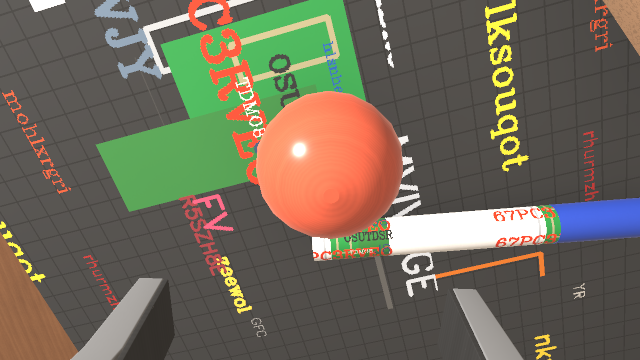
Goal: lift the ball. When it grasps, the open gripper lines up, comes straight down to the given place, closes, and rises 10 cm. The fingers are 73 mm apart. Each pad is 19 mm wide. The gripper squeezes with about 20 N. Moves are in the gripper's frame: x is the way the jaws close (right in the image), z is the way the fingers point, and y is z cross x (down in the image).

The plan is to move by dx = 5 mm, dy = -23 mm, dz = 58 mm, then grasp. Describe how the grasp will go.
It's held firmly, and lifts cleanly.

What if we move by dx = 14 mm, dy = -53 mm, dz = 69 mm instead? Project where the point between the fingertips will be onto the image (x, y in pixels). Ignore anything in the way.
[353, 75]

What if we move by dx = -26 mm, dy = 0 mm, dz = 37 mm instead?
[236, 237]

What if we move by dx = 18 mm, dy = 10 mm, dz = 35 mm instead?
[359, 269]

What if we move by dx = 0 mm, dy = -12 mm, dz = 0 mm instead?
[309, 275]
